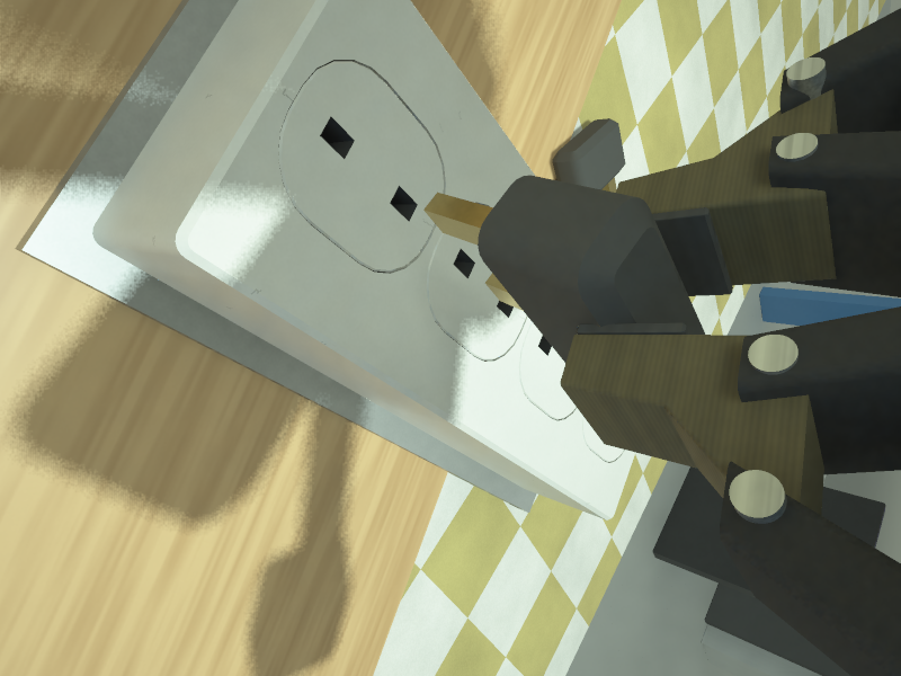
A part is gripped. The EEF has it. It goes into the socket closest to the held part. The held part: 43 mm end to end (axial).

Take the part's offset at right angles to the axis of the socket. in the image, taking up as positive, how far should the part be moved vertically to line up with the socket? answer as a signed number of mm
+15 mm
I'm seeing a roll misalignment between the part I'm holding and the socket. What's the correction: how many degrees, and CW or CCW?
4° CCW
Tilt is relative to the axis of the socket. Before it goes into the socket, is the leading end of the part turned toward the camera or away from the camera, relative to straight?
away
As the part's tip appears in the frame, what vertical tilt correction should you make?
Tip tilted down
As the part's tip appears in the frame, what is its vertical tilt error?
Tip tilted up
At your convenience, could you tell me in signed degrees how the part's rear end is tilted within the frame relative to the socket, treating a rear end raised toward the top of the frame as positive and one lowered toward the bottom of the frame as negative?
-10°
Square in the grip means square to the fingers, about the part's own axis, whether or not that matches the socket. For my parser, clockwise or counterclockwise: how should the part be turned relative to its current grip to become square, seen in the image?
clockwise
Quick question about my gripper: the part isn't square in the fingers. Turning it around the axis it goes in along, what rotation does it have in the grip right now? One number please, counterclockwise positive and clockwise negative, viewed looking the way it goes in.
4°
